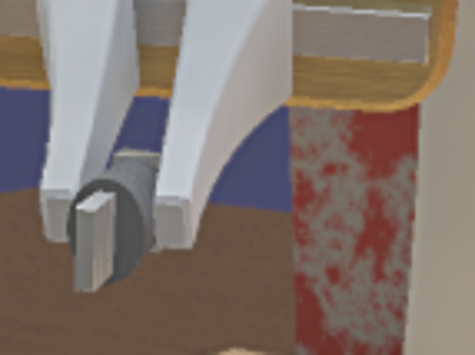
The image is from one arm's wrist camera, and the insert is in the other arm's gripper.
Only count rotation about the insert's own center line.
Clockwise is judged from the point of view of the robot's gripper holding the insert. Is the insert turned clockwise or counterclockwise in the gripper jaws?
Counterclockwise
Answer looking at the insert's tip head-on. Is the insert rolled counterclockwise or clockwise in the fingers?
Clockwise
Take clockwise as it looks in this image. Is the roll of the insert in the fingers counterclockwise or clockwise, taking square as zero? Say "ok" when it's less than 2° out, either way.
Clockwise
